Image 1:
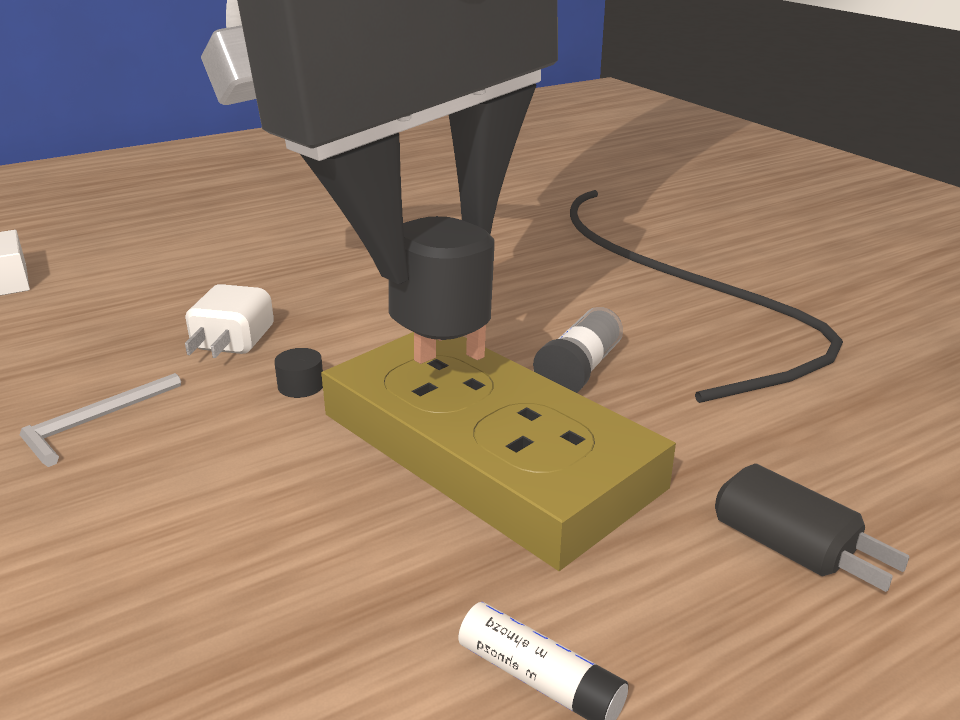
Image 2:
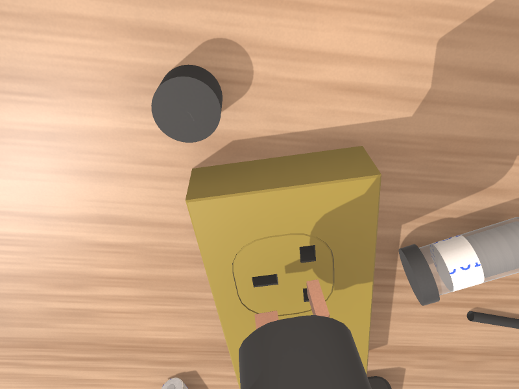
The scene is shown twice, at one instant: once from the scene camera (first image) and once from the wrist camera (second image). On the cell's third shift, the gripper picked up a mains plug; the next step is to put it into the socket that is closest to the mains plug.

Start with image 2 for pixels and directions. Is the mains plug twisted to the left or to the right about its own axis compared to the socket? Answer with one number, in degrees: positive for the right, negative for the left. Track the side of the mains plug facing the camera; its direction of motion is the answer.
0
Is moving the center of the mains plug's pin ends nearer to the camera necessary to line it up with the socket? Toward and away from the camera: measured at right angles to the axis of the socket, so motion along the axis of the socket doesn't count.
yes
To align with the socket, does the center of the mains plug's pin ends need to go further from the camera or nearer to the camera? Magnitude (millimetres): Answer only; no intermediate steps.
nearer, 1.5 mm
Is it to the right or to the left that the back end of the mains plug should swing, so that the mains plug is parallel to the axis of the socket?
left
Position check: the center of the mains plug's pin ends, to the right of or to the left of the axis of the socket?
left
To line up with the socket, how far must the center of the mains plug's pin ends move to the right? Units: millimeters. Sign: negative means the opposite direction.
0.8
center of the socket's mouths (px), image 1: (438, 382)
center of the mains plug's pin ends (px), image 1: (439, 354)
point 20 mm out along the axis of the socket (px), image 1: (437, 339)
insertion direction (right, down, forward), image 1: [0.00, 0.87, 0.50]
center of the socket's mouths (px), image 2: (284, 278)
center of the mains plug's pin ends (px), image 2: (287, 311)
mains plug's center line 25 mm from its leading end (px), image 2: (301, 380)
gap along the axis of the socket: 14.3 mm
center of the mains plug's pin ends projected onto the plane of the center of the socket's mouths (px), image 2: (283, 281)
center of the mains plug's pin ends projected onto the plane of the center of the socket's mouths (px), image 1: (439, 384)
